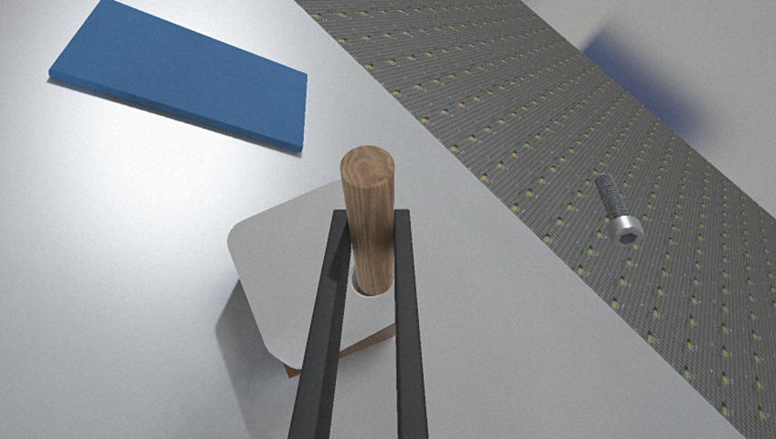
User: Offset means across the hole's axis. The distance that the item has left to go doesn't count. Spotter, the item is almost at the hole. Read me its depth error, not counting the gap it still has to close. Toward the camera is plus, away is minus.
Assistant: +4.4 mm
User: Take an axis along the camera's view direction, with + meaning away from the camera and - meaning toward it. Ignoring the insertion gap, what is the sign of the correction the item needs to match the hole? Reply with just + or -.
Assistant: +
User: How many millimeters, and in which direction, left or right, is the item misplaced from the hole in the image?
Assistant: 1.8 mm, right
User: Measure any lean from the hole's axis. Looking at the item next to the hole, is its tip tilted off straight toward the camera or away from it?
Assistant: Its tip is tilted off toward the camera.
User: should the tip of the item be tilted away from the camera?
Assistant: yes
